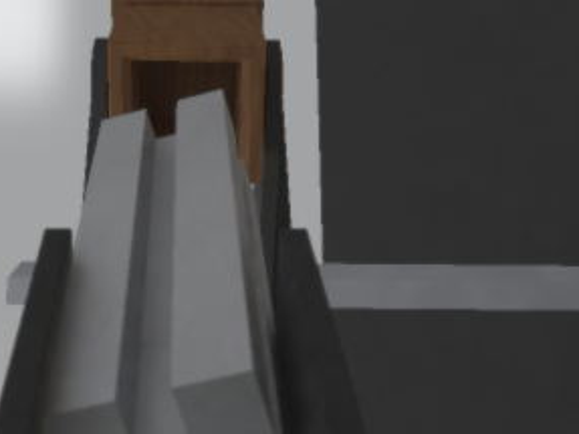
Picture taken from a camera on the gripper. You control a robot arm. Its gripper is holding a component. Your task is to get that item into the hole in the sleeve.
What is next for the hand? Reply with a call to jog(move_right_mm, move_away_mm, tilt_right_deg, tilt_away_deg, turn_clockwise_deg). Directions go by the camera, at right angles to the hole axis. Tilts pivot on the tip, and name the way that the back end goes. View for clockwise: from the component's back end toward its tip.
jog(1.1, 2.7, 0, -1, 17)
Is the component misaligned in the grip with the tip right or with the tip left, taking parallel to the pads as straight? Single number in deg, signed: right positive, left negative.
1
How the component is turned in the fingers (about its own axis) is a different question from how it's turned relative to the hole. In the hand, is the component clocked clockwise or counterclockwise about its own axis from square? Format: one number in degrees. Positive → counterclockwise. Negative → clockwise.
17
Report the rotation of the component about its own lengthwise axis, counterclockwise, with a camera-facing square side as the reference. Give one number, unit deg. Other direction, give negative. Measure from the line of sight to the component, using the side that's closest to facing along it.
17
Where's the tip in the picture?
[179, 158]
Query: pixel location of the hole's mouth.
[186, 115]
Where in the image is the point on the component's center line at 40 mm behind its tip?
[176, 352]
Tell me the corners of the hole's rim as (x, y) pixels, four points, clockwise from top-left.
[130, 63], [242, 65], [240, 165], [132, 164]
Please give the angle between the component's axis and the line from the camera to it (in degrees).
31°
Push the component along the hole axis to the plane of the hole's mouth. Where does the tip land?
[180, 102]
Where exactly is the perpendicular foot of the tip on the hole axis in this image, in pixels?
[185, 173]
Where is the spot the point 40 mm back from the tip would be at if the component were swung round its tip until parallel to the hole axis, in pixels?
[173, 348]
